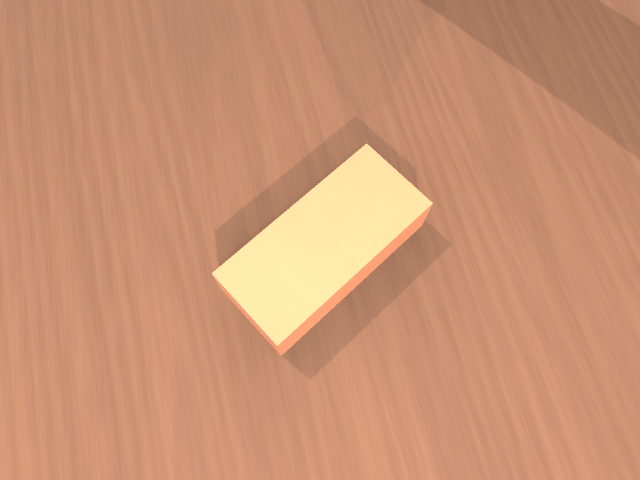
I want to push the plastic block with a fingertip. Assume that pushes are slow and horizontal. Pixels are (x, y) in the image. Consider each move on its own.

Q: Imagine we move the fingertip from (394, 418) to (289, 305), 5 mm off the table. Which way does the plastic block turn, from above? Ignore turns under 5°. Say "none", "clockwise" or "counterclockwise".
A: clockwise

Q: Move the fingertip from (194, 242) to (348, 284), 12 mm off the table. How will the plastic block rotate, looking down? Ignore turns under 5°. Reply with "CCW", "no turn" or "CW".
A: CCW

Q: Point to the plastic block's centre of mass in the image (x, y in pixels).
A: (324, 247)
